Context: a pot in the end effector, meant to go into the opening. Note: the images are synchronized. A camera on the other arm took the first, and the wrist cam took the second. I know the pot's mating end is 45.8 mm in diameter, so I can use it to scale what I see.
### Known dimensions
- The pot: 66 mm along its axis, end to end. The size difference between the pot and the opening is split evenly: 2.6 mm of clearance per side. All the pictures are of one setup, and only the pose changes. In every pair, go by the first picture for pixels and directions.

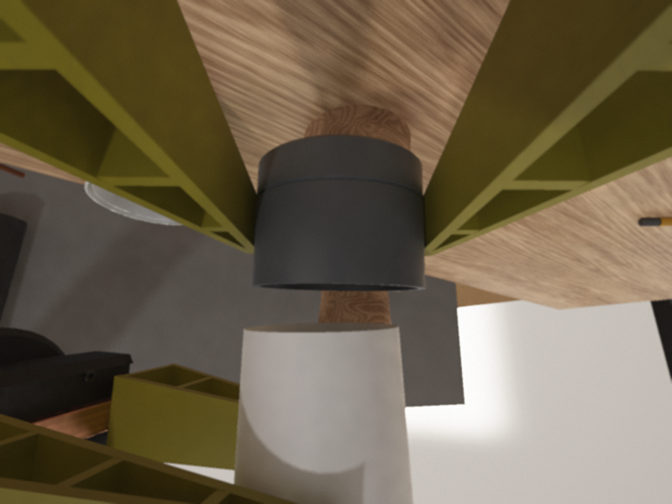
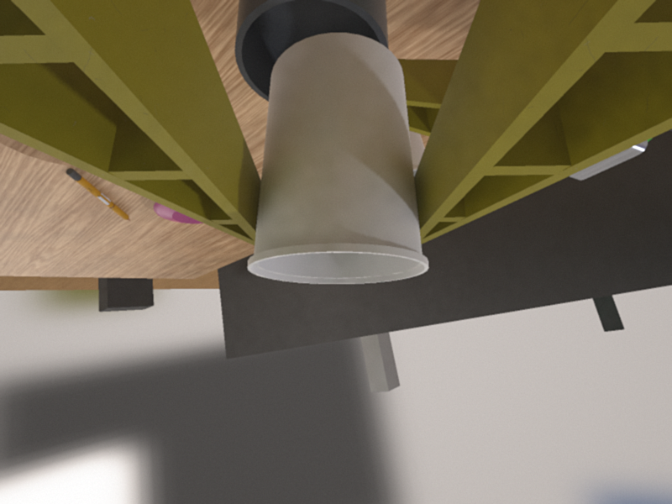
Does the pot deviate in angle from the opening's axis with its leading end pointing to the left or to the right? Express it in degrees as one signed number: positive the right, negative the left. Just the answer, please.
-2
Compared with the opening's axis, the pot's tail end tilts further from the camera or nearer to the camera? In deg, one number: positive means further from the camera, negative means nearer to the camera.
0
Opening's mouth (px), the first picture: (338, 288)
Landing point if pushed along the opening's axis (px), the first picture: (322, 286)
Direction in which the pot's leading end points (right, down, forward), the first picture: [-0.01, -0.99, 0.16]

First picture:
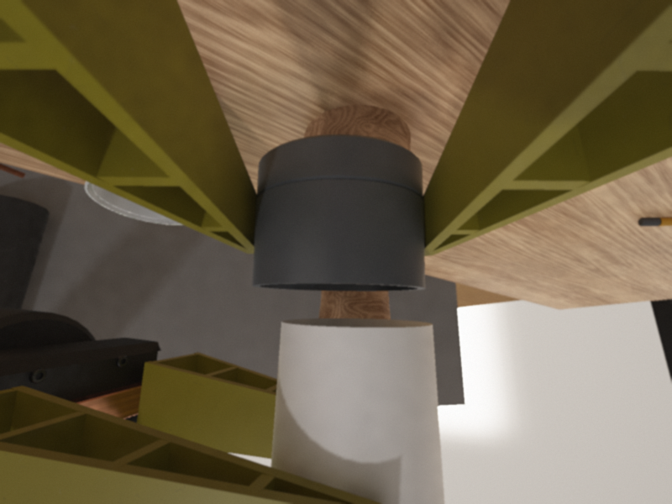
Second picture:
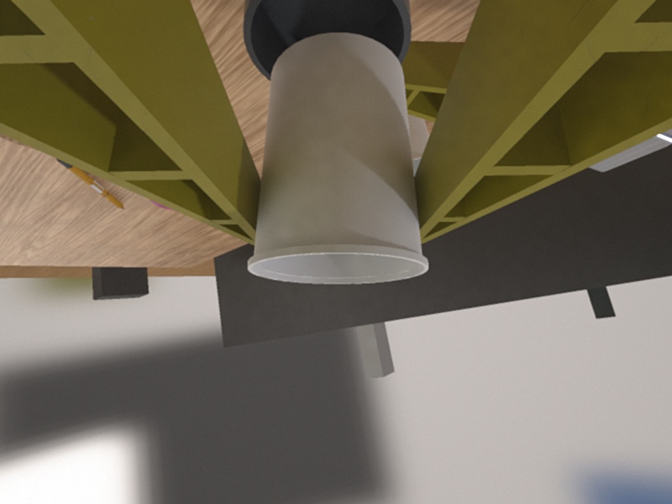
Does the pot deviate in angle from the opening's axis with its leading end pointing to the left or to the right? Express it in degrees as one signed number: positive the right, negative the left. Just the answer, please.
0
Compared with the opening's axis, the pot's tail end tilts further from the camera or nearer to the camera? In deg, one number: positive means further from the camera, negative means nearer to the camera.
0
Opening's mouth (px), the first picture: (338, 288)
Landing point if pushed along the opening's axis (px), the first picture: (356, 287)
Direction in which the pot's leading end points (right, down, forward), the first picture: [0.01, -0.99, 0.15]

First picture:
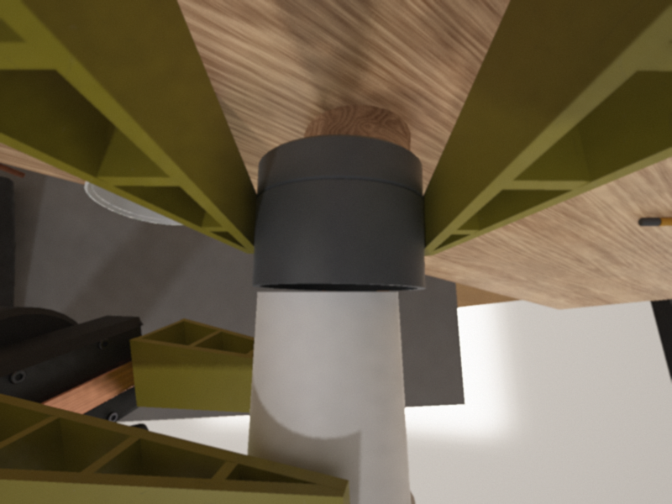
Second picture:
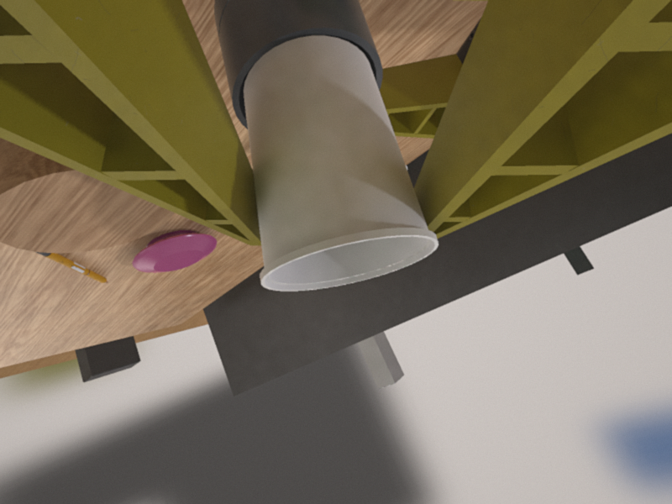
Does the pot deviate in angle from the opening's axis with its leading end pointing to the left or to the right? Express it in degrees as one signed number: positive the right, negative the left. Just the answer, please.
-1
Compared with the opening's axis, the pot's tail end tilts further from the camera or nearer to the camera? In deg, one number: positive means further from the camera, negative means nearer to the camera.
+2
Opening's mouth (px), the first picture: (338, 288)
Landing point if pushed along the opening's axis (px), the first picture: (327, 288)
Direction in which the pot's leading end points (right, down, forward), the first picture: [0.00, -0.99, 0.11]

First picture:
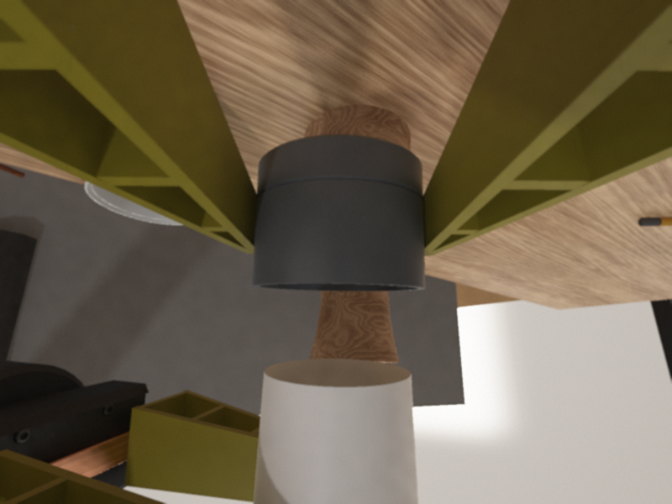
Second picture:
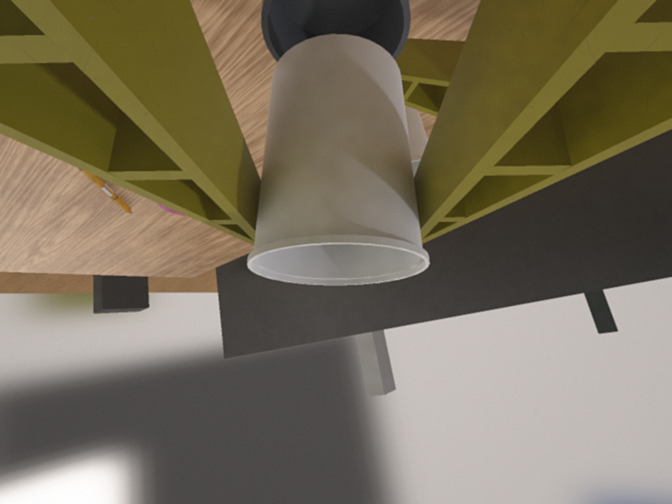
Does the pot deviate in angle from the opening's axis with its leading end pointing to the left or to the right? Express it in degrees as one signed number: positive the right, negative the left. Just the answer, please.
0
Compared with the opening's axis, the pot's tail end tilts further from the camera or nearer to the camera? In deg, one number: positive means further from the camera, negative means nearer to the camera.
0
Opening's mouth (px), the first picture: (338, 288)
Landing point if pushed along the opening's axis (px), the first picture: (338, 288)
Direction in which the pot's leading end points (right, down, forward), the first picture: [0.02, -0.99, 0.15]

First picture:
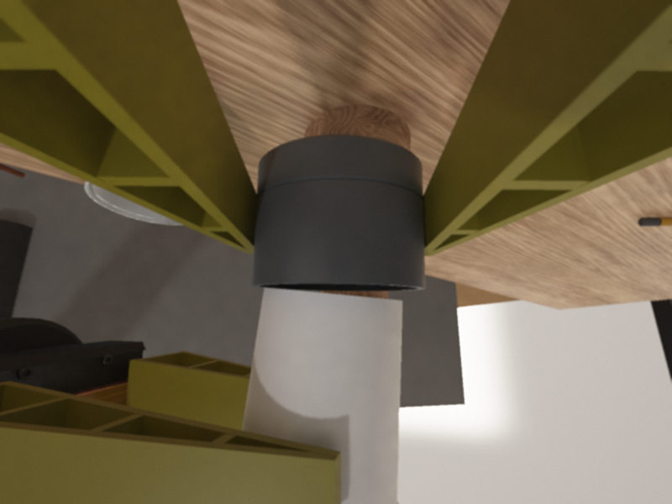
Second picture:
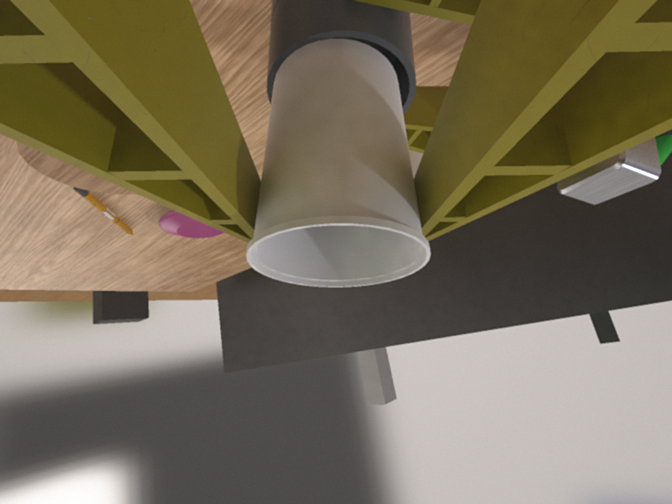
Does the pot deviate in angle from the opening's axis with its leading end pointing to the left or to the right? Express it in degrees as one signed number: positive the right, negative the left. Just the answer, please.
+4
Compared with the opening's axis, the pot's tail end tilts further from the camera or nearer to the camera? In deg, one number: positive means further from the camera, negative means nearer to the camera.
+1
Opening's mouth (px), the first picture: (338, 288)
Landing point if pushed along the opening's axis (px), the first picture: (333, 288)
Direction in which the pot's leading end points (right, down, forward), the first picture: [0.09, -0.99, 0.13]
